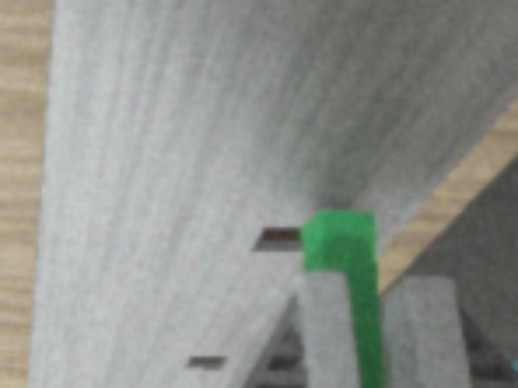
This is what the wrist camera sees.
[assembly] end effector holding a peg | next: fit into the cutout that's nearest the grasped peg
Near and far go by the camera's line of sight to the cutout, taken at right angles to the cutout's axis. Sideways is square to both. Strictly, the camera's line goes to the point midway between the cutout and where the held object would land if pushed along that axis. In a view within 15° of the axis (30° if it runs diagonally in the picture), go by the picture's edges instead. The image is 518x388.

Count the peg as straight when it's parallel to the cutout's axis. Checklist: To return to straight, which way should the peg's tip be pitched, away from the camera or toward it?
The tip should be pitched 10° away from the camera.
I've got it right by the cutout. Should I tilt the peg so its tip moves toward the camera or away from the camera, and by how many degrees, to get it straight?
Tip away from the camera, 10°
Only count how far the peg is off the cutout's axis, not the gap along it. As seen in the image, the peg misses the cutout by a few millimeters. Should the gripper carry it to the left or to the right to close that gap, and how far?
To the left, 7.3 mm
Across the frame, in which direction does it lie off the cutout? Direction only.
right
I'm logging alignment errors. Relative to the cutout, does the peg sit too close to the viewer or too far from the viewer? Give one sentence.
It sits too close to the viewer.
